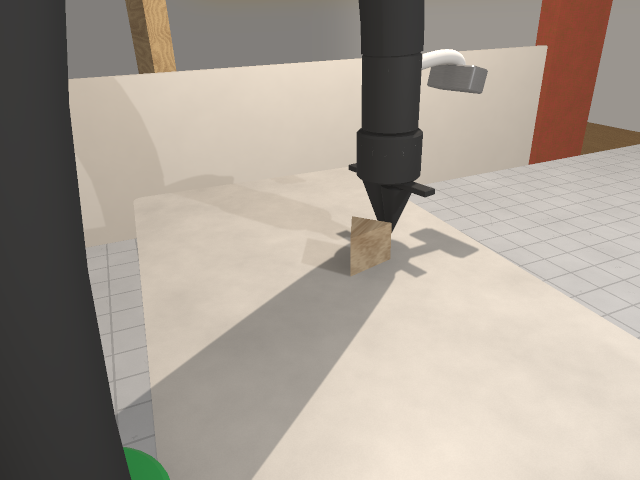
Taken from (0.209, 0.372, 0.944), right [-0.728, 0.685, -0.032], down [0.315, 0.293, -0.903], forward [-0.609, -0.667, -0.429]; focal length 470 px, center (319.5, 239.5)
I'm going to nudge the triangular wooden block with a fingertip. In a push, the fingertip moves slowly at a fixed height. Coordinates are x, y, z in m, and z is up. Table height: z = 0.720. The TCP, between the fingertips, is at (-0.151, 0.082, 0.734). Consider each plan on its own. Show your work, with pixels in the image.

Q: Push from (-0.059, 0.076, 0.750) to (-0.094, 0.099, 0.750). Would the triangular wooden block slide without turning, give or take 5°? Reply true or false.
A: Center of mass: (364, 244)
Path: (319, 244) to (362, 239)
Looking along the push, its line passes 0.010 m right of the center of mass.
Pushing on the right turns it counterclockwise.
Answer: false

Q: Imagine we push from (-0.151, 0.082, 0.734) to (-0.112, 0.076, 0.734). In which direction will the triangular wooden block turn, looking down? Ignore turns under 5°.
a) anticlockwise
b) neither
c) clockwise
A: Center of mass: (364, 244)
Path: (386, 231) to (356, 242)
Looking along the push, its line passes 0.018 m right of the center of mass.
Pushing on the right turns it counterclockwise.
Answer: a

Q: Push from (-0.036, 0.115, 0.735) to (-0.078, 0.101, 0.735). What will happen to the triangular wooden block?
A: Center of mass: (364, 244)
Path: (331, 281) to (352, 259)
Looking along the push, its line passes 0.001 m left of the center of mass.
That leaves almost no lever to turn it.
Answer: It slides along with almost no turn.

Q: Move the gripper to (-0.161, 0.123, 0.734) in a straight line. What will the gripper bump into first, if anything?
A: Path of the gripper's tip: (386, 231) to (423, 240)
Height above the table: 0.014 m to 0.014 m
Nothing is in the way.
Answer: Nothing
